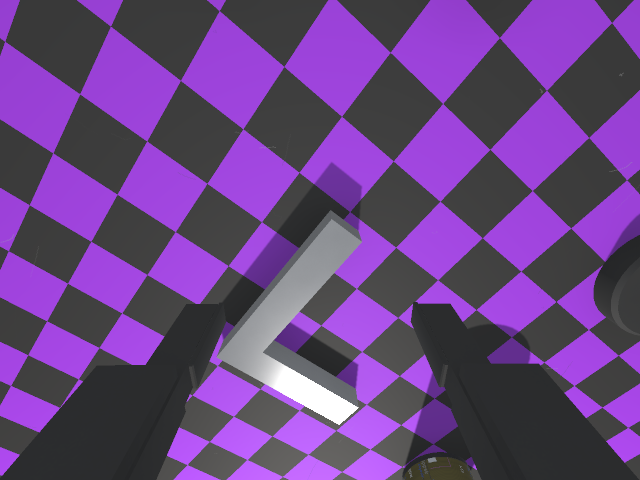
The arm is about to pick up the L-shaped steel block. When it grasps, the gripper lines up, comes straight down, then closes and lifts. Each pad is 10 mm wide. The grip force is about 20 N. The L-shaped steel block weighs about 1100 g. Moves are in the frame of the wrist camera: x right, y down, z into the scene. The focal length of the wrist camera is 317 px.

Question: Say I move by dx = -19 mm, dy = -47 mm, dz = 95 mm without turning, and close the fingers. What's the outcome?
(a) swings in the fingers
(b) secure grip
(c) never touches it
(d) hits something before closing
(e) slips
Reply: e
